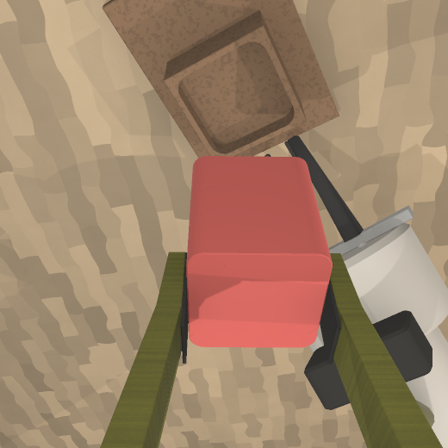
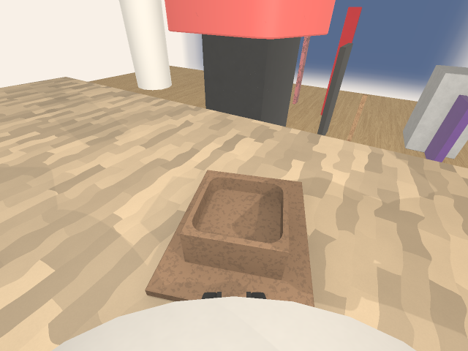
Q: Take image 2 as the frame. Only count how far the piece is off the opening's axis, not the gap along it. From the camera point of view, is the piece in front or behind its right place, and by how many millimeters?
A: In front, 3.3 mm
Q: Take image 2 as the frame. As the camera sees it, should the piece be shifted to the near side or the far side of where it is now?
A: the far side
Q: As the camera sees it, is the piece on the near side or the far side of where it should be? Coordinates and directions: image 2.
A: the near side
